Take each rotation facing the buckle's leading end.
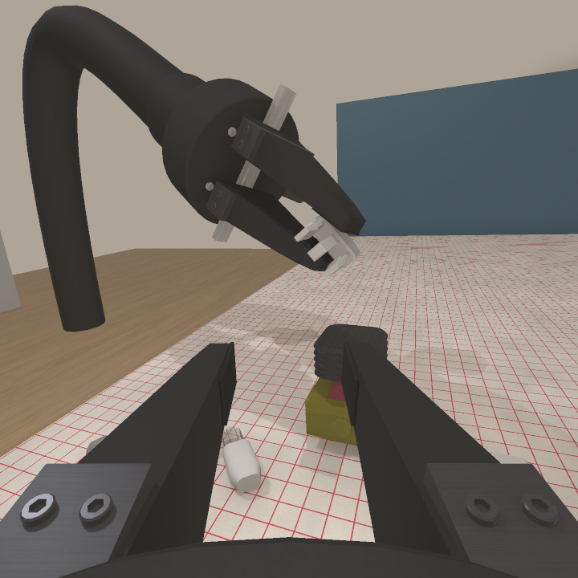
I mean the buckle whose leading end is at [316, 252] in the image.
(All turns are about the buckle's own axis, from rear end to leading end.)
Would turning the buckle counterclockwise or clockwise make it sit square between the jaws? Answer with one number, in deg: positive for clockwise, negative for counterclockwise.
-18
